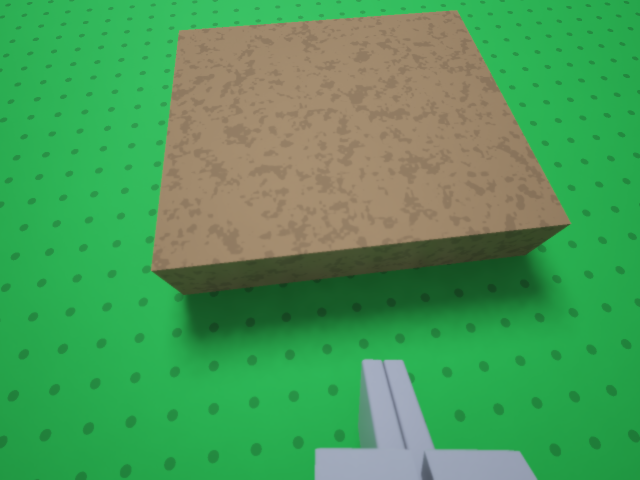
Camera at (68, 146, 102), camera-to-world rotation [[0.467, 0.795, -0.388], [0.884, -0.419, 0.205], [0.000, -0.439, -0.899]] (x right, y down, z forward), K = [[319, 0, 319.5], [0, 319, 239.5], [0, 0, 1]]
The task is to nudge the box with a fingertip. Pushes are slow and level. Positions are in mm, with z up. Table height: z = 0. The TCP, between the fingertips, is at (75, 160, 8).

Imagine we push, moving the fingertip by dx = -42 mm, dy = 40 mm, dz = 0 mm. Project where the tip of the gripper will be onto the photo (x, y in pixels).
(412, 209)

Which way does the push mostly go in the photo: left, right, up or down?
up

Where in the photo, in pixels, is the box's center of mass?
(338, 133)

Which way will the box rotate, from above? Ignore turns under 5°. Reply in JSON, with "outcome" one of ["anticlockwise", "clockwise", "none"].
{"outcome": "anticlockwise"}

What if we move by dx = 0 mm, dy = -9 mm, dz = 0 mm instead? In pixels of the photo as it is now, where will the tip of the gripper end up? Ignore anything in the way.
(350, 409)
